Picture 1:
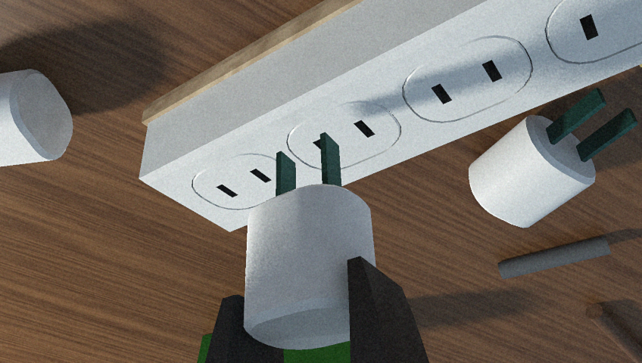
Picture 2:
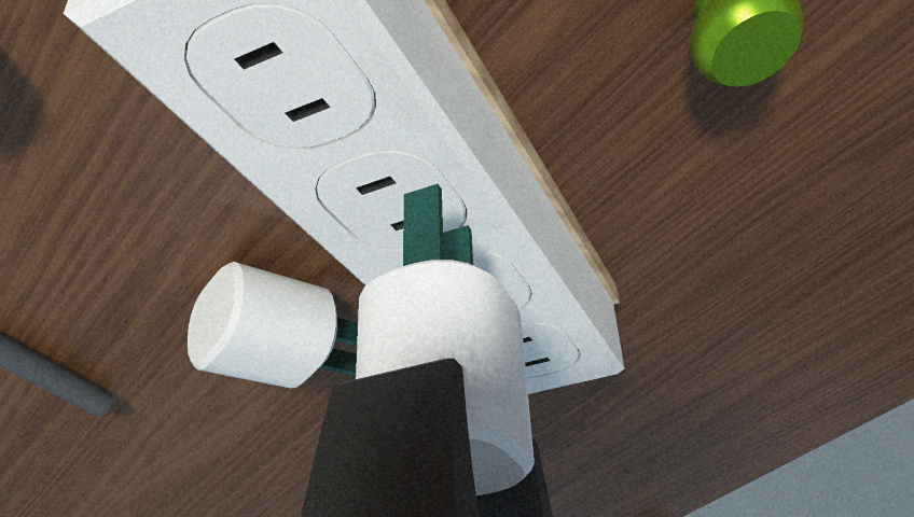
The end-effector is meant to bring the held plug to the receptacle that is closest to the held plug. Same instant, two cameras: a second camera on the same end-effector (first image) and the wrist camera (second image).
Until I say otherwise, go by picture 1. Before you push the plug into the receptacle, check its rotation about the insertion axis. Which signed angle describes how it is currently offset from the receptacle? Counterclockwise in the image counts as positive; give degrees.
-2°

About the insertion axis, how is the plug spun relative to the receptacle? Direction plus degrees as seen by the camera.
CW 2°

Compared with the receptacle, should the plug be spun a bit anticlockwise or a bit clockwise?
anticlockwise

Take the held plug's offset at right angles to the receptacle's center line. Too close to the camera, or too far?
Too close.

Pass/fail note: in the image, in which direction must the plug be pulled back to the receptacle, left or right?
Right

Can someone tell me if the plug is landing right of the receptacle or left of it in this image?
It's landing left of it.
